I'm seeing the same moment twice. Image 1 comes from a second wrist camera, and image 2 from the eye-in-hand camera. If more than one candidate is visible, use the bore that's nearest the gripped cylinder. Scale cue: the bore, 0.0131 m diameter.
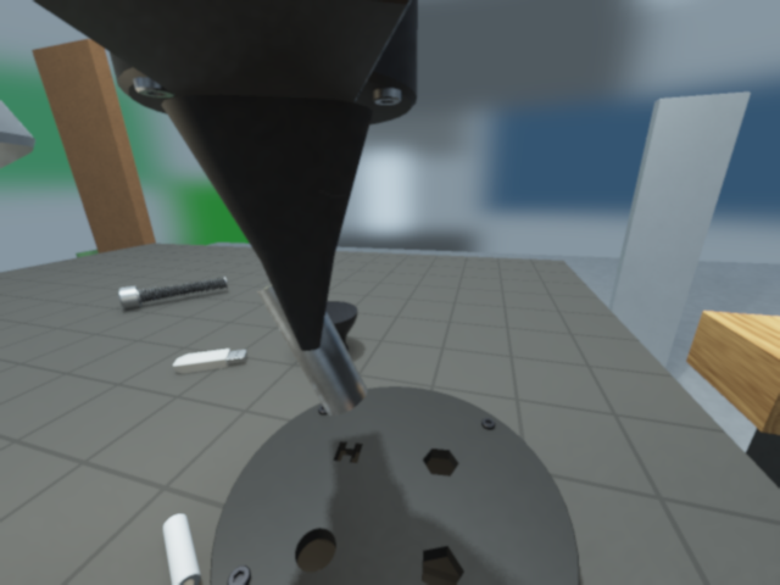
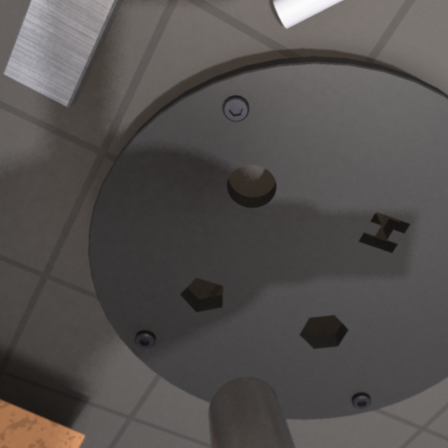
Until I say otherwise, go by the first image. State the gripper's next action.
Tilt the gripped cylinder's tail end 21° to the right and 12° nearer to the camera, pivoting on its tip. Shift the gripped cylinder 14 mm to the left. Then guide it straight in.
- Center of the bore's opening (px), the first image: (315,548)
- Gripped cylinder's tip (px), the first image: (347,399)
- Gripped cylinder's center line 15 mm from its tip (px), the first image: (321,354)
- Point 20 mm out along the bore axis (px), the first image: (309,504)
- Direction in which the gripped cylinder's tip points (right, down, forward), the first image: [0.42, 0.88, 0.21]
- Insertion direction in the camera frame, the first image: [0.02, 0.94, 0.33]
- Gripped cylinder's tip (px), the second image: (244,411)
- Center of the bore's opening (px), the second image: (251,186)
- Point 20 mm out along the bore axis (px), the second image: (248,230)
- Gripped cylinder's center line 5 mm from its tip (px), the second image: (248,429)
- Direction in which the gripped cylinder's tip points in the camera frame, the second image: [-0.18, -0.06, 0.98]
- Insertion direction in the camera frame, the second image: [0.00, -0.43, 0.90]
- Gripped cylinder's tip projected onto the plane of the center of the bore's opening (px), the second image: (254,230)
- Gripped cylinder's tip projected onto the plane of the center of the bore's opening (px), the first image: (357,536)
